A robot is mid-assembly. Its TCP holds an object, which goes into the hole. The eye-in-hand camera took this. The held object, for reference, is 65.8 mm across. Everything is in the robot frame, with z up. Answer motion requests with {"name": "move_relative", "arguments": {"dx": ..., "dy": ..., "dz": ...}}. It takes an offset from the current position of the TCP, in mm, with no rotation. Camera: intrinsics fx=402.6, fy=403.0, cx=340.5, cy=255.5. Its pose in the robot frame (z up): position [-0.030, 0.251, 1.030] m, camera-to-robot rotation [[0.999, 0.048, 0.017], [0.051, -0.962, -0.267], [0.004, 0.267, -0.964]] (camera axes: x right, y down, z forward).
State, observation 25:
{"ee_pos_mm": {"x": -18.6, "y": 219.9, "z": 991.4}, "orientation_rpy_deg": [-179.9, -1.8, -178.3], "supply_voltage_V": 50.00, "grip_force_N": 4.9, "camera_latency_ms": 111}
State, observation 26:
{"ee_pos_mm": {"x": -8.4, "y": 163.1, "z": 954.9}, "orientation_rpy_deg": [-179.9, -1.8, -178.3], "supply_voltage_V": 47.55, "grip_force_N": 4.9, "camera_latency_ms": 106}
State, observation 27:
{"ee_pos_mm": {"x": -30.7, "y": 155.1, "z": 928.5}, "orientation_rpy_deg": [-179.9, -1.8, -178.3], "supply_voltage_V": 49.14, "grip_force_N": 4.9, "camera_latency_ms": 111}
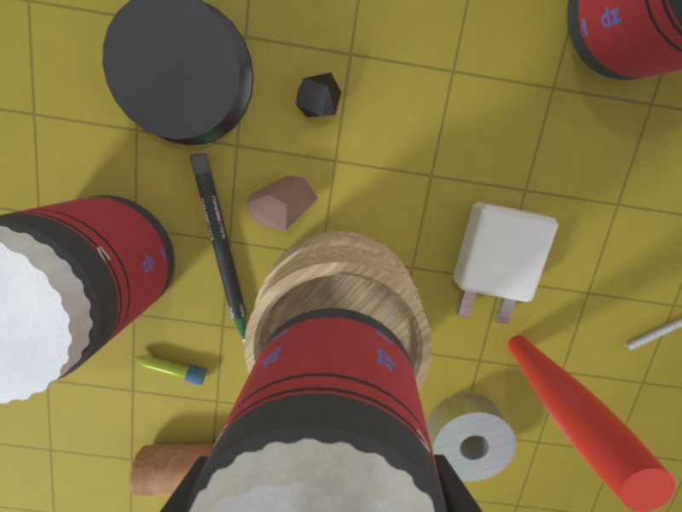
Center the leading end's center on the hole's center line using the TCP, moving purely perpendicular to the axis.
{"name": "move_relative", "arguments": {"dx": 1.3, "dy": 7.0, "dz": 0.0}}
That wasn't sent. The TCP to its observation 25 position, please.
{"name": "move_relative", "arguments": {"dx": 12.1, "dy": 64.8, "dz": 62.9}}
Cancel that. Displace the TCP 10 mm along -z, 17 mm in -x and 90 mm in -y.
{"name": "move_relative", "arguments": {"dx": -17.0, "dy": -90.0, "dz": -10.0}}
